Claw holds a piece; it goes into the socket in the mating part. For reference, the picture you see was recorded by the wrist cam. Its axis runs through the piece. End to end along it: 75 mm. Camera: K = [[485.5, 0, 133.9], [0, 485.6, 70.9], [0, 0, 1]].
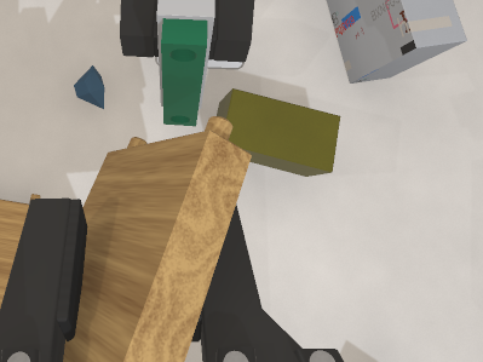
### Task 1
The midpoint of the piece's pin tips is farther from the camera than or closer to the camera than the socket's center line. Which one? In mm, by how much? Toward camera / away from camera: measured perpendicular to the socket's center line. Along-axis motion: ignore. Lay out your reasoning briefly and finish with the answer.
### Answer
Tip at [174, 132], socket at [181, 91]
Gap along the axis ≈ 13.8 mm
Pushed straight in, it lands at [177, 84]
Its miss has a component of 6.8 px closer to the camera
Scale that way ≈ 1.49 px/mm
Offset = 6.8 / 1.49 = 4.6 mm
So: 4.6 mm closer
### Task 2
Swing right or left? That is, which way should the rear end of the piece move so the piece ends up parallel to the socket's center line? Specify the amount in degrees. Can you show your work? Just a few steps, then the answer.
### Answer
Tip at [174, 132]
50 mm back along its center line: [95, 328]
If it were straight, that would be at [161, 347]
The difference has a component of 67.6 px left
At about 4.5 px/mm, that's 67.6 / 4.5 = 15.0 mm
Its rear end leans asin(15.0 / 50) = 17° that way, so its tip points right
So: 17° right
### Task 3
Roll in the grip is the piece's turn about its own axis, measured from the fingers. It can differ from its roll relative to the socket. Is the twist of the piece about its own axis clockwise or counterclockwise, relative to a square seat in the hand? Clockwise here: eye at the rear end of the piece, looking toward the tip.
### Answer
Clockwise
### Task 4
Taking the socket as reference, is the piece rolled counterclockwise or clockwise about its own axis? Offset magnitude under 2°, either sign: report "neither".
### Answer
Clockwise
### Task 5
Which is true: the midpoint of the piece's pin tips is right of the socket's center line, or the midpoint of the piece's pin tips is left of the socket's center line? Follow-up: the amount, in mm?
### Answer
1.2 mm left
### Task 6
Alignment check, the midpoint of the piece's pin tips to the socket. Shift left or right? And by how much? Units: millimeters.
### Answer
1.2 mm right
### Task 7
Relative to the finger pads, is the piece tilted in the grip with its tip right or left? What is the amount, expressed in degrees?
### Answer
23° right
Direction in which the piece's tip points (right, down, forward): [0.39, -0.83, 0.39]
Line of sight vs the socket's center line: 66°
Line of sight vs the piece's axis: 71°
